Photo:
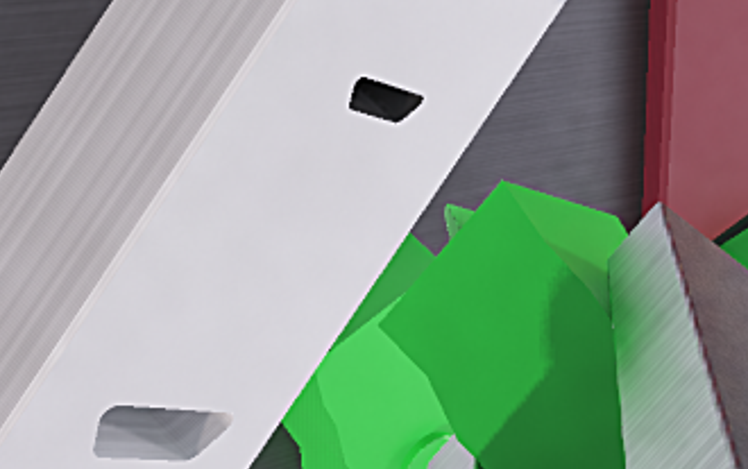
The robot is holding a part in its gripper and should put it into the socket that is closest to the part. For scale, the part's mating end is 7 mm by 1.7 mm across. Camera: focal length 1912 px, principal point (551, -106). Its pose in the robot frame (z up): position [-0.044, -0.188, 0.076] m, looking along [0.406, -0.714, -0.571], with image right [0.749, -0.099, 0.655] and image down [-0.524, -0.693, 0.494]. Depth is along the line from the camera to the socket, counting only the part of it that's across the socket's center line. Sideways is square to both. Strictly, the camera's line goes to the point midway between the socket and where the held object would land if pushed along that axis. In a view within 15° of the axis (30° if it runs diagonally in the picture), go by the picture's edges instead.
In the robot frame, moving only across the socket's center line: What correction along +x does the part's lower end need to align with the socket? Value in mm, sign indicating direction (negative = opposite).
1.7
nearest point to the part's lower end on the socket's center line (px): (474, 184)
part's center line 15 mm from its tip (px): (585, 378)
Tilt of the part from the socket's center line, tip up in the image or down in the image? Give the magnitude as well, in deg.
up, 8 deg
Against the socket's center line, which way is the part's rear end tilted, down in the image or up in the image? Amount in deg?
down, 8 deg
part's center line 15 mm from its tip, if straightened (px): (610, 355)
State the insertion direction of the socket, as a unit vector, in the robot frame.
[0.00, 0.00, -1.00]
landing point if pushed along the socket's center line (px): (367, 127)
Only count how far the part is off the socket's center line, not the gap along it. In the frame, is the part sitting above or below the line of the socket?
Below
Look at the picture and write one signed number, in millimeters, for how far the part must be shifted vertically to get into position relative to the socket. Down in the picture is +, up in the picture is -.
-2.0 mm
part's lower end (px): (457, 211)
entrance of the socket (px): (383, 101)
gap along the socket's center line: 9.8 mm
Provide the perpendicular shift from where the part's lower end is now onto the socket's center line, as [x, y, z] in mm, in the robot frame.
[1.7, 1.4, 0.0]
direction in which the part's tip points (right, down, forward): [-0.55, -0.58, 0.59]
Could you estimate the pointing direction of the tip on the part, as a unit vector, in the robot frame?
[0.13, 0.04, -0.99]
